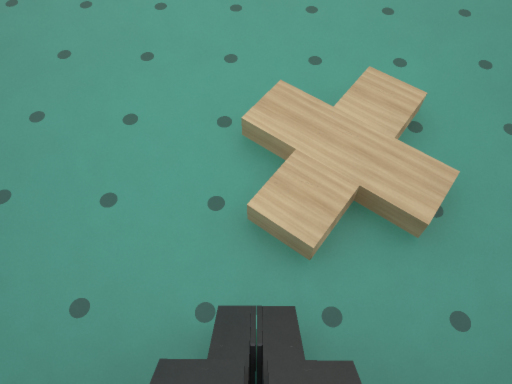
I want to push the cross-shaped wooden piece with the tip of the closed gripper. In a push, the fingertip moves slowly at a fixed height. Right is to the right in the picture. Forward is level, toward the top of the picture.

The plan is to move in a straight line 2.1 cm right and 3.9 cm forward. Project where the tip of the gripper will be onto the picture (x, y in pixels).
(311, 219)

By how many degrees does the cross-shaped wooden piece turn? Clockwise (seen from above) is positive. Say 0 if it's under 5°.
0

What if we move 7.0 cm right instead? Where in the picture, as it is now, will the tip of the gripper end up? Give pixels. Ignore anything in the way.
(471, 326)

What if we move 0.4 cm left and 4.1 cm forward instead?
(246, 216)

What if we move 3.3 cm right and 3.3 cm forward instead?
(345, 234)
